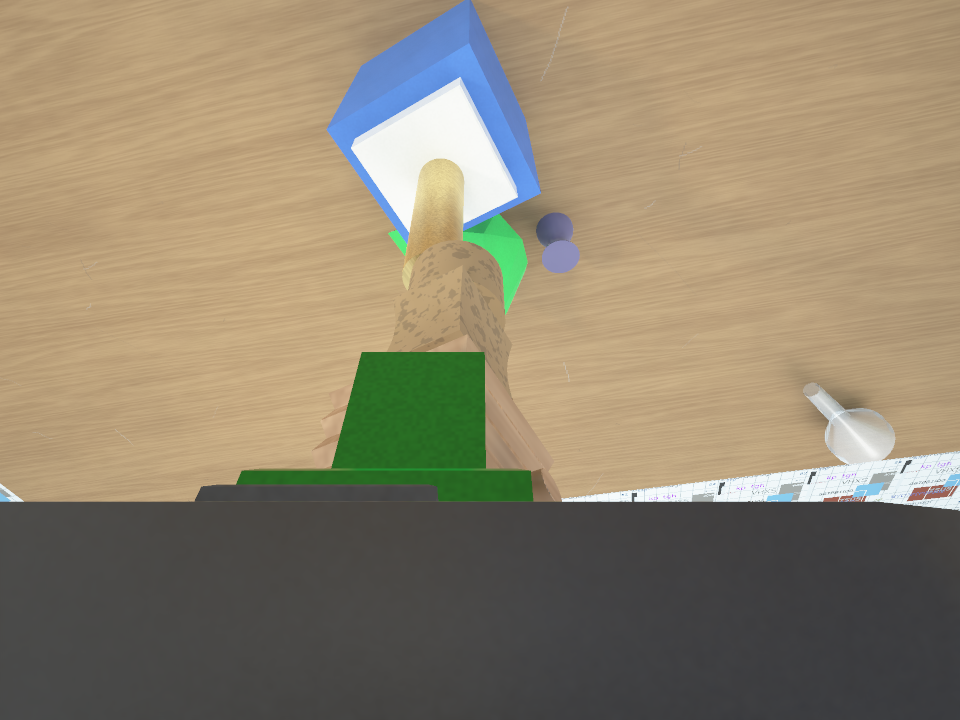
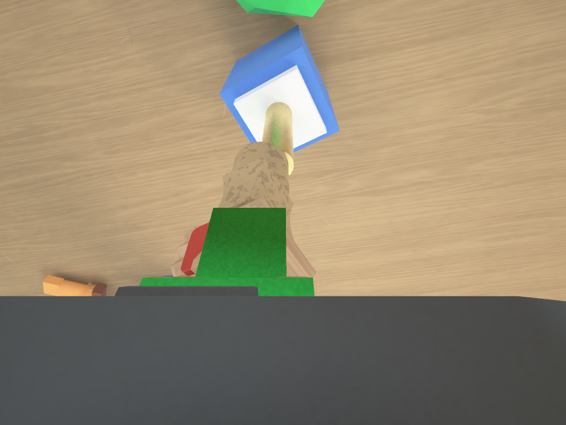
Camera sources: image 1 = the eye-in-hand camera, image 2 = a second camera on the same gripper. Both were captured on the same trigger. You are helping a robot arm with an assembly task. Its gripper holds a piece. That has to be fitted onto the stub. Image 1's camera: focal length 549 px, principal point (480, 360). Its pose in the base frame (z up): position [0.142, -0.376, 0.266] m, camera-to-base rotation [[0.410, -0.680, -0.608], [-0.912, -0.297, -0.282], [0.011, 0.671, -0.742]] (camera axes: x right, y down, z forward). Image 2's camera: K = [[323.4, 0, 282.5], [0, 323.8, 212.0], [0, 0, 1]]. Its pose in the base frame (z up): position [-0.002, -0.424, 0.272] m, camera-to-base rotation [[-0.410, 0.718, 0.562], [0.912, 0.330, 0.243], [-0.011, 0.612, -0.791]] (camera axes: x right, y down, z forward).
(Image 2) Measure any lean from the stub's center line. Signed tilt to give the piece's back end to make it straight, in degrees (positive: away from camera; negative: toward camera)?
-2°
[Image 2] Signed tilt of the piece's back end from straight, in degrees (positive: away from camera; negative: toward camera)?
+2°
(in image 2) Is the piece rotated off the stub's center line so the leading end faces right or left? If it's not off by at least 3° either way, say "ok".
ok
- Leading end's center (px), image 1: (456, 281)
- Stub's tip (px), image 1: (432, 278)
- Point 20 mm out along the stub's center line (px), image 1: (427, 326)
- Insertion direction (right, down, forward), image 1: [-0.01, -0.67, 0.74]
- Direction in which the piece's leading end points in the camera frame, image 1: [0.00, -0.64, 0.77]
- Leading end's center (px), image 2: (261, 165)
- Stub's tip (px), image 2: (276, 165)
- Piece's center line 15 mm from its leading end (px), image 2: (259, 185)
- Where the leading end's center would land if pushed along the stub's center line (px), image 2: (261, 164)
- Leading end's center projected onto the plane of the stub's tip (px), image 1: (457, 278)
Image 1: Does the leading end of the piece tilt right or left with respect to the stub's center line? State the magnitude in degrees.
Right, 1°
